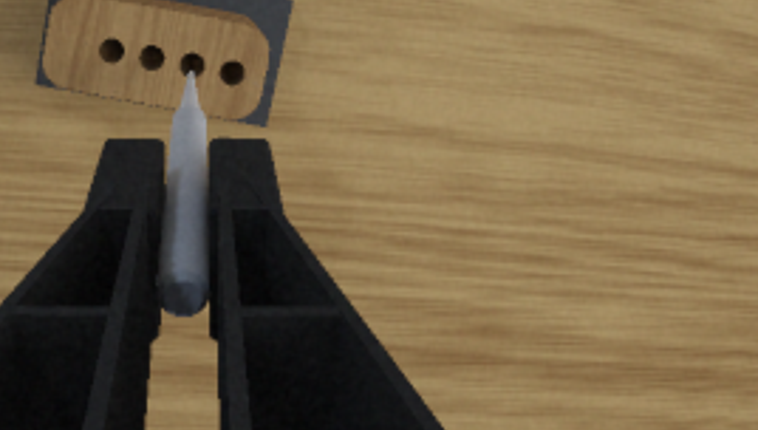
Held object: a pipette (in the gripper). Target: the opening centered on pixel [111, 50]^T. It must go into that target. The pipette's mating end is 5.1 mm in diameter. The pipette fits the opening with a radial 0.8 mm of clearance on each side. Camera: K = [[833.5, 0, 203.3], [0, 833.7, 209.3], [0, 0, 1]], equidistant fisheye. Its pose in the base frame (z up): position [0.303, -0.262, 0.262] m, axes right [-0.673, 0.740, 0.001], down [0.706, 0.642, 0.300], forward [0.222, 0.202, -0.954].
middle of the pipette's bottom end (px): (191, 72)
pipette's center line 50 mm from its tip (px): (188, 139)
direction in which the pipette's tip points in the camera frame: [0.00, -0.41, 0.91]
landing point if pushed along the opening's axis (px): (191, 67)

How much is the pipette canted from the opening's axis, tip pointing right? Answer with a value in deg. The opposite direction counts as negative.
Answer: 0

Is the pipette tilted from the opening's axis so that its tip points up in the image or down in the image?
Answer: up

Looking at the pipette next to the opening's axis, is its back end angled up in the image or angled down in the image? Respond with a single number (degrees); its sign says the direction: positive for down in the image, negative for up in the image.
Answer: +7

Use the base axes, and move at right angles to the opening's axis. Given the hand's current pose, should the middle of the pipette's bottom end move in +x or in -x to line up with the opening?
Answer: +x

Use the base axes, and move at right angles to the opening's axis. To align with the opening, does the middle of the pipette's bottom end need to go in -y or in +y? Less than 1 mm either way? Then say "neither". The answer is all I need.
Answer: -y

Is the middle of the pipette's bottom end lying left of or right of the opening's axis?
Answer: right

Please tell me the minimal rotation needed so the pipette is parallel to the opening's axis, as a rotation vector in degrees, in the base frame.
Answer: [5, -5, 0]

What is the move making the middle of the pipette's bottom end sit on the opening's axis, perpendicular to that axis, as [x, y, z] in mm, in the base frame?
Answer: [10.4, -18.4, 0.0]

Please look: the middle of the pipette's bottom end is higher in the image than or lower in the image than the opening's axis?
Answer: lower

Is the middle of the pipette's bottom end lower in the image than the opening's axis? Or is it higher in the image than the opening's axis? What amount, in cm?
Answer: lower, 0.5 cm
